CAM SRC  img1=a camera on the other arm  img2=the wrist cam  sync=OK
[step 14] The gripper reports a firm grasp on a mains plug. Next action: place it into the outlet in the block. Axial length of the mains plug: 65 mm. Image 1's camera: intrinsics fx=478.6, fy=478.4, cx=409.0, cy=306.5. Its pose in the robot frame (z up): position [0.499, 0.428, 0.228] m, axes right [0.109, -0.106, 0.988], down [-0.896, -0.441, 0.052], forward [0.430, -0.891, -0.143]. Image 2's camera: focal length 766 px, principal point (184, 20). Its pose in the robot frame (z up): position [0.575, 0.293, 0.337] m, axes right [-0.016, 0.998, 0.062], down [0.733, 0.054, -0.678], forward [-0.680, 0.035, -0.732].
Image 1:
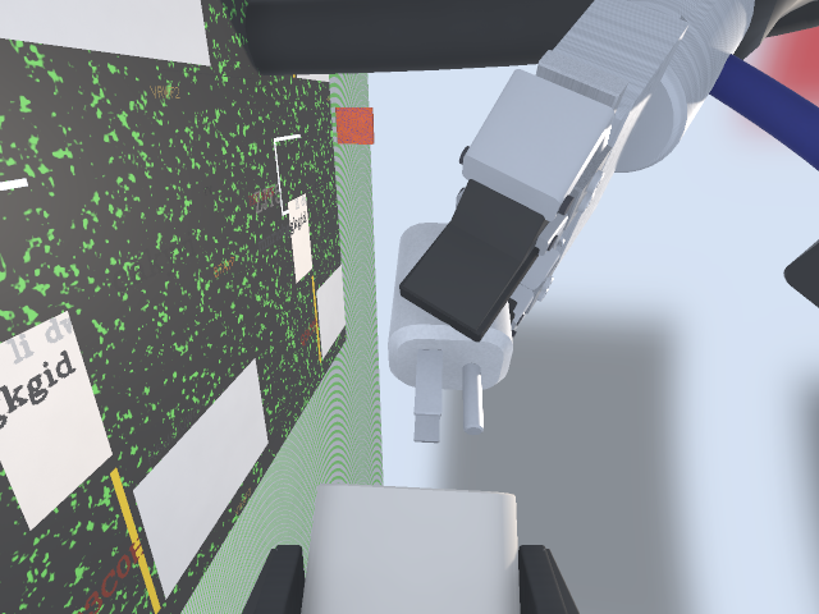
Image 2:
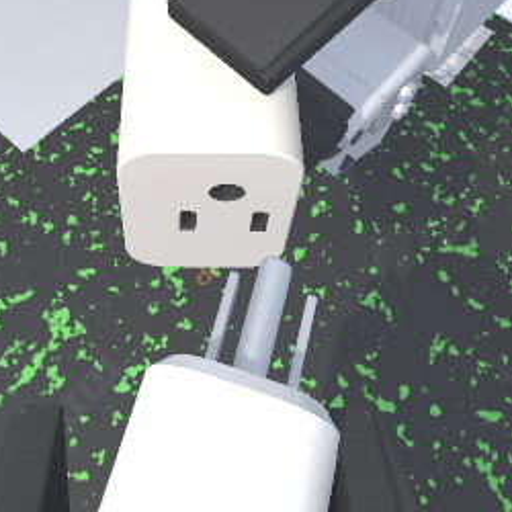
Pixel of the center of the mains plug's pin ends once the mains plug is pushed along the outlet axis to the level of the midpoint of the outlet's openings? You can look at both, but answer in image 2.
(269, 198)
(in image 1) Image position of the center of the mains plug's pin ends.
(448, 430)
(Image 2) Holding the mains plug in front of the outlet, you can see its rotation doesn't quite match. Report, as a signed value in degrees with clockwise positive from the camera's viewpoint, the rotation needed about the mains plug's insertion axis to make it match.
+2 degrees
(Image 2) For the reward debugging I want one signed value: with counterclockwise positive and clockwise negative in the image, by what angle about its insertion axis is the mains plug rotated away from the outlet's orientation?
2°
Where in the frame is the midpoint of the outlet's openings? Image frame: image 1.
(430, 492)
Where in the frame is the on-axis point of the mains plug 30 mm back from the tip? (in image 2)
(220, 487)
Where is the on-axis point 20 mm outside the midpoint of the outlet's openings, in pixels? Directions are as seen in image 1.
(433, 409)
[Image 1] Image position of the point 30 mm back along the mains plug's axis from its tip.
(449, 333)
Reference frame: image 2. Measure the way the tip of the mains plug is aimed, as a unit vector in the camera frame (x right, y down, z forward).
[0.31, -0.74, 0.60]
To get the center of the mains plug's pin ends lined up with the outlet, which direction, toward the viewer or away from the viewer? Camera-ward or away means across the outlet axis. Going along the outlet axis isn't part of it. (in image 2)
away
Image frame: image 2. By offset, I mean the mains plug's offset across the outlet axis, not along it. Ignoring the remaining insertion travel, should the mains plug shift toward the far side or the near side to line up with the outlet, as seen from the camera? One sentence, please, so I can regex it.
It should shift toward the far side.
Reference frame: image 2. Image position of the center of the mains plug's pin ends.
(274, 277)
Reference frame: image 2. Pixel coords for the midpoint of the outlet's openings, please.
(225, 208)
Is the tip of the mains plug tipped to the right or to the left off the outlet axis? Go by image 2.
right
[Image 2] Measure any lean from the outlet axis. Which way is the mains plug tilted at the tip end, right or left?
Right
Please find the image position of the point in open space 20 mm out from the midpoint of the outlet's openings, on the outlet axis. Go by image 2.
(228, 327)
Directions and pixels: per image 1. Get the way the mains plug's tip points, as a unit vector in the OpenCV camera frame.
[-0.06, 0.73, -0.68]
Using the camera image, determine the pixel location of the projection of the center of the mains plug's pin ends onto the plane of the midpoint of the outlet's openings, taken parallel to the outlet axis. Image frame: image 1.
(447, 490)
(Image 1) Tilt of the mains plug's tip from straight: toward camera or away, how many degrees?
Toward, 18°
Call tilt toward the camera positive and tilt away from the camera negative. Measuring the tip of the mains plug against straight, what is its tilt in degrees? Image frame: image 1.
+18°
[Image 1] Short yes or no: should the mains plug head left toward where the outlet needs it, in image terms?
Yes
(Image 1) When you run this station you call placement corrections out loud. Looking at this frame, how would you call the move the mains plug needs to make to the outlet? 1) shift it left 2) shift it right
1
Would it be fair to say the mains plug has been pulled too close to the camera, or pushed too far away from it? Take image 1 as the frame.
pulled
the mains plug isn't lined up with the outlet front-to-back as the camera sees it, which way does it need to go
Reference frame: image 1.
back, away from the camera
